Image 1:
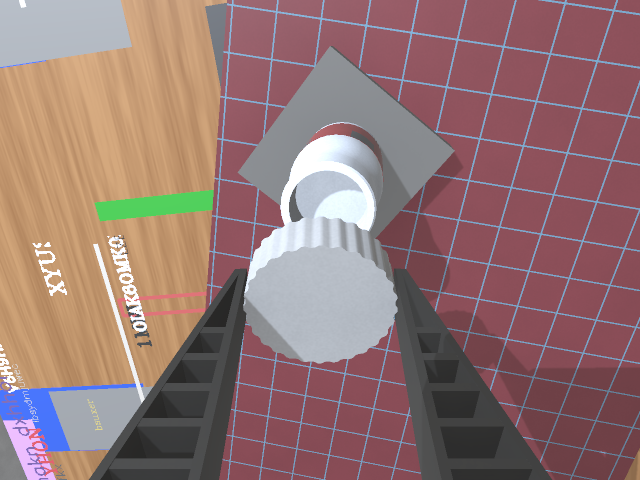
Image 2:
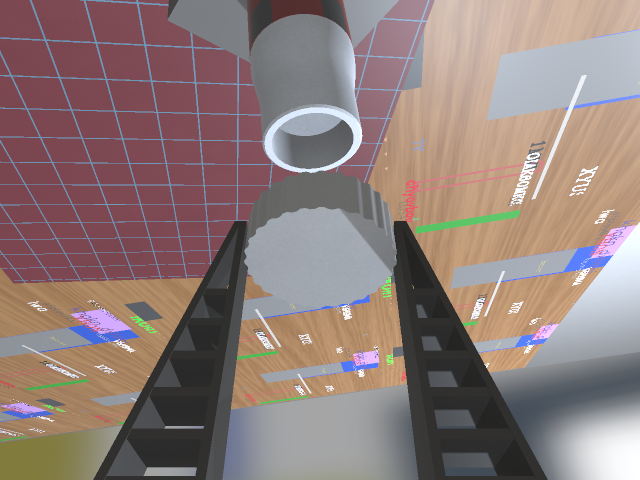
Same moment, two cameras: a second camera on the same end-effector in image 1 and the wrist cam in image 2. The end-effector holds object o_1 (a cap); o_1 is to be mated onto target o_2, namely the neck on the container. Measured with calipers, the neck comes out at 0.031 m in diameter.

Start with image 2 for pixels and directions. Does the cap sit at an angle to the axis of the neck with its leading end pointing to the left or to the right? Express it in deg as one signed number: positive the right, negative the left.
5

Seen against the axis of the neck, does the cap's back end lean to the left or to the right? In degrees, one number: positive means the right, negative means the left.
-5

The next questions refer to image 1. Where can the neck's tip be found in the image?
(327, 209)

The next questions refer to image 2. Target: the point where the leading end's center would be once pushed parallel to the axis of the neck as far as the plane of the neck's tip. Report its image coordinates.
(307, 125)

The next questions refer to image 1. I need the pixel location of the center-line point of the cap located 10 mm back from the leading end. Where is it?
(320, 302)

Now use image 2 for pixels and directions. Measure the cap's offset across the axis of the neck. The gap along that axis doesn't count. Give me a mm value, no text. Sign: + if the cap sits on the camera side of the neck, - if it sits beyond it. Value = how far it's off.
7.7

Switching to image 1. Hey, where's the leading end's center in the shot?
(320, 277)

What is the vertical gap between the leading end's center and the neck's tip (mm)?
35.3 mm

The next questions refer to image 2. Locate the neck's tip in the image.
(312, 142)

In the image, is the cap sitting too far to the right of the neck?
No

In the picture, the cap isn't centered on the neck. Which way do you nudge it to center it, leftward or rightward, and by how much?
Rightward, 0.9 mm

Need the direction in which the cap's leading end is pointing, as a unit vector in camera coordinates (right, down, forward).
[0.00, -0.72, 0.69]

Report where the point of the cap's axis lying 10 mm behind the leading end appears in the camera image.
(320, 255)

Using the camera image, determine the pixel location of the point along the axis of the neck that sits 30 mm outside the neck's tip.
(323, 224)

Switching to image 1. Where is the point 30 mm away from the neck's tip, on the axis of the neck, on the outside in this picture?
(317, 242)

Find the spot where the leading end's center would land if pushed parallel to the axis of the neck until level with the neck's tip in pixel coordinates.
(332, 231)

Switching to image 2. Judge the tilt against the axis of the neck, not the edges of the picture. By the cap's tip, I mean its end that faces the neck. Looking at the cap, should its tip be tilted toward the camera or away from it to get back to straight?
toward

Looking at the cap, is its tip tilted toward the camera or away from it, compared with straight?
away

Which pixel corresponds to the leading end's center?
(320, 226)

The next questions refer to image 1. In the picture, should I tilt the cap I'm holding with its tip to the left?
No

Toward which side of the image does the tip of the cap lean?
Left
